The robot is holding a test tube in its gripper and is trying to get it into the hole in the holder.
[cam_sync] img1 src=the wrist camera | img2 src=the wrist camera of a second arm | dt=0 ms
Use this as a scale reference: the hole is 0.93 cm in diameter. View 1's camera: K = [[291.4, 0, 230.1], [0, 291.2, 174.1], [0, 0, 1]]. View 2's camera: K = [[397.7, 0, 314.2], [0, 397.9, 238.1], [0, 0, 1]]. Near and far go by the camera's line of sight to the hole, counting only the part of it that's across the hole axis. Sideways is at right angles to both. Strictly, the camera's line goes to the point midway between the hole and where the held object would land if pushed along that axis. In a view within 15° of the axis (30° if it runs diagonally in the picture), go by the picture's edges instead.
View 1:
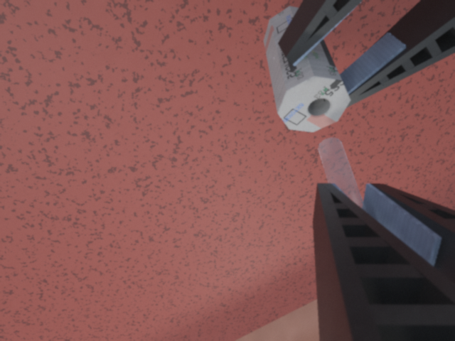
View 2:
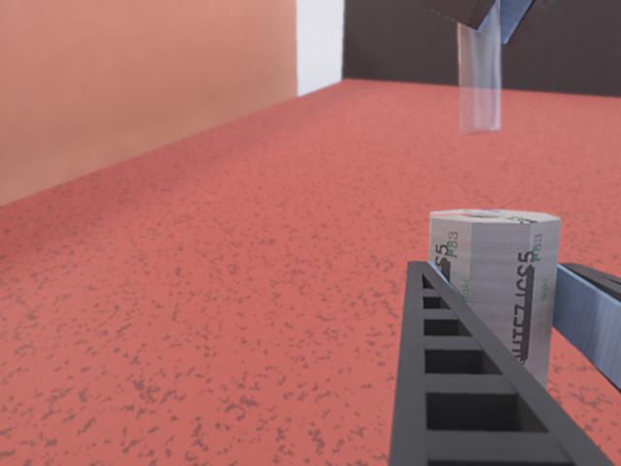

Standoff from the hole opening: 19.6 mm
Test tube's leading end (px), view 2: (480, 133)
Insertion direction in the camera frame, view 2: [0.01, 0.99, 0.16]
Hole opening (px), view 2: (482, 215)
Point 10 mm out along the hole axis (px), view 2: (484, 173)
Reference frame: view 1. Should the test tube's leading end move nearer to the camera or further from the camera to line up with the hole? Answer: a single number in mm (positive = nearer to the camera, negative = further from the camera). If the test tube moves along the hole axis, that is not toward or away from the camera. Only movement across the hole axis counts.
1.4
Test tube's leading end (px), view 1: (329, 144)
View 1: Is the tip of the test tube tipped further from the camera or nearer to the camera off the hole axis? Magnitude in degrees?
4° nearer
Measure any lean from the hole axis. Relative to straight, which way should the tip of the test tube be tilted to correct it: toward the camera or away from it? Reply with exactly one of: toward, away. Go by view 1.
away
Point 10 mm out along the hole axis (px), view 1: (324, 124)
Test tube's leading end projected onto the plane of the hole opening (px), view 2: (476, 215)
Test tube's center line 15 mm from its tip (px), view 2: (479, 67)
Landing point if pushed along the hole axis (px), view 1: (318, 111)
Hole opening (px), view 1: (319, 108)
